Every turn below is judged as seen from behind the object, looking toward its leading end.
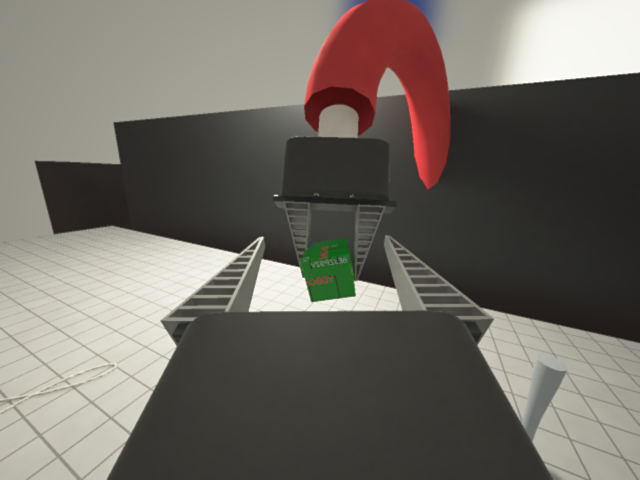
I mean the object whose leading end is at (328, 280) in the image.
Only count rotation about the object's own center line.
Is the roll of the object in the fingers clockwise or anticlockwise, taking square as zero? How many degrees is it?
Clockwise, 14°
